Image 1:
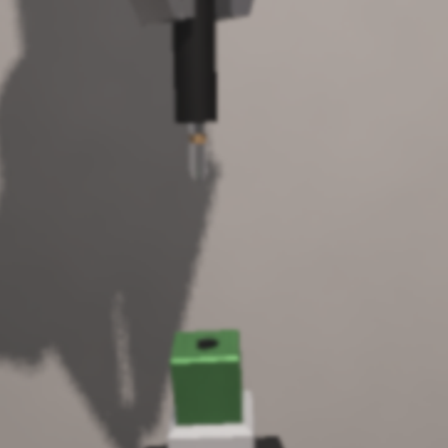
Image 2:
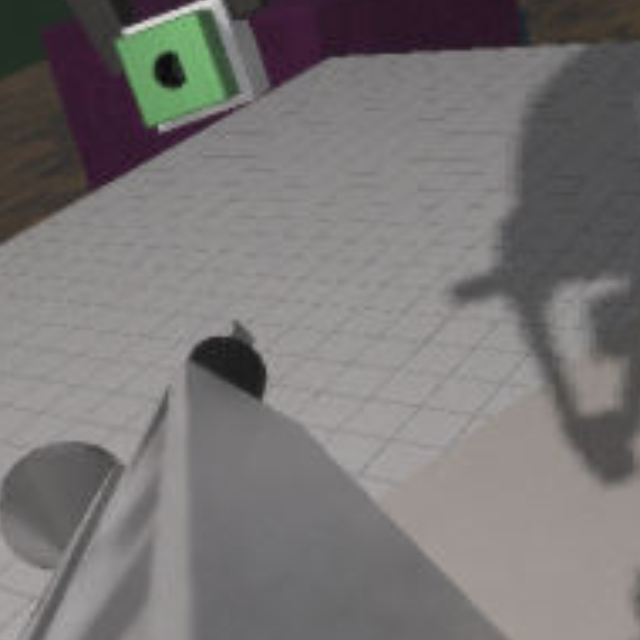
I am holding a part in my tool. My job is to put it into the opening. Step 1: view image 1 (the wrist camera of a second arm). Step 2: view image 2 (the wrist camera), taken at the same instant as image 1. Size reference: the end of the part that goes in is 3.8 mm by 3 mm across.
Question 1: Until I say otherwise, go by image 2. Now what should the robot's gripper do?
Tilt the part's tail end 7° toward the top of the picture, pivoting on its tip. Turn it 26° clockwise, as seen from its tail end. Shift the part 10.9 mm to the left and 28.7 mm toward the top of the picture. Then push it straight in.
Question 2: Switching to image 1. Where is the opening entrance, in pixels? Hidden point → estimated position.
(205, 343)
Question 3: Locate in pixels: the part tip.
(198, 180)
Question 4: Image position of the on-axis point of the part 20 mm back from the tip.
(195, 80)
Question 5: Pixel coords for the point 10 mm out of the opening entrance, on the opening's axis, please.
(201, 290)
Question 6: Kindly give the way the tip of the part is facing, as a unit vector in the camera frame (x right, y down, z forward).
[0.03, 0.98, 0.22]
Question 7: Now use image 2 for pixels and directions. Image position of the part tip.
(240, 330)
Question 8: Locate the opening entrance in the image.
(171, 70)
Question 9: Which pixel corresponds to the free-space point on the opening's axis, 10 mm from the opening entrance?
(156, 75)
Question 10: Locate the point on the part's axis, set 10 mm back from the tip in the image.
(229, 365)
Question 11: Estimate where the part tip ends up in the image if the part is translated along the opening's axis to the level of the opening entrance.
(259, 286)
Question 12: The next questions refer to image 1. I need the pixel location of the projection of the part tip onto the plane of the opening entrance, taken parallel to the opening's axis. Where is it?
(206, 280)
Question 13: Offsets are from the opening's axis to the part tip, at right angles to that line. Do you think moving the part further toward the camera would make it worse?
No
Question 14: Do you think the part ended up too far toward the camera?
No
